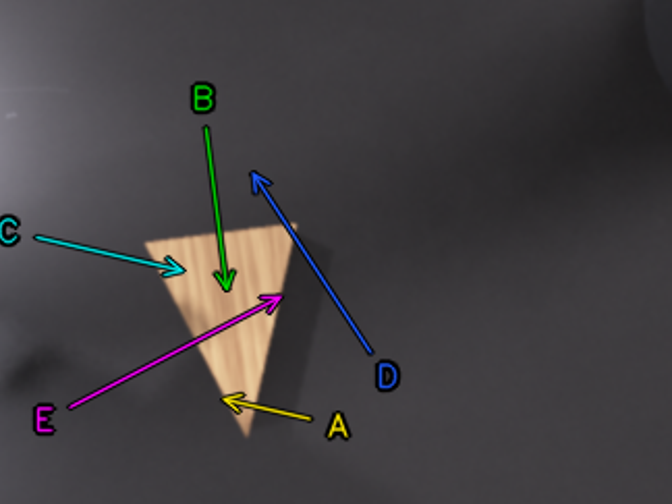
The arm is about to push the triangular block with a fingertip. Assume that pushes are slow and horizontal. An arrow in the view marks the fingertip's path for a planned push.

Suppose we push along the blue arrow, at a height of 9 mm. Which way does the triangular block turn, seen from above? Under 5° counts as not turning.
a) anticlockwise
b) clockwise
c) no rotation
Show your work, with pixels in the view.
The push goes from [370, 352] to [253, 174].
In the view, it goes mostly up.
The center of mass is at [230, 302].
The push's line passes right of the center of mass.
Pushing up, right of the center of mass, turns it counterclockwise.
Answer: a
